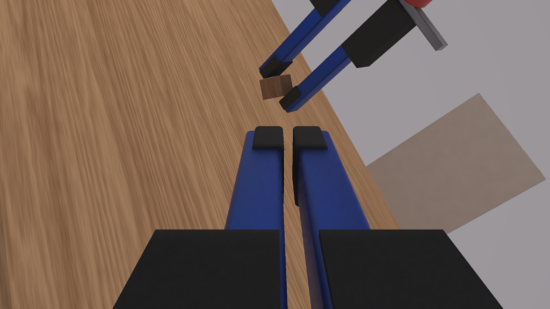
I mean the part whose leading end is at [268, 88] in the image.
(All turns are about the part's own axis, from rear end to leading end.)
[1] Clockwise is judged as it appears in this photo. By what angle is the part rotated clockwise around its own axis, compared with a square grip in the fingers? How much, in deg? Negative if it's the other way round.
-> 27
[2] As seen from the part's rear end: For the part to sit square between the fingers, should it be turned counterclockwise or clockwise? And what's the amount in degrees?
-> clockwise, 27°
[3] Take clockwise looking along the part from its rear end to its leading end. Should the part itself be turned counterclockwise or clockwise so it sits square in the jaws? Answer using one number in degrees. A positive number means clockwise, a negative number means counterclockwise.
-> 27
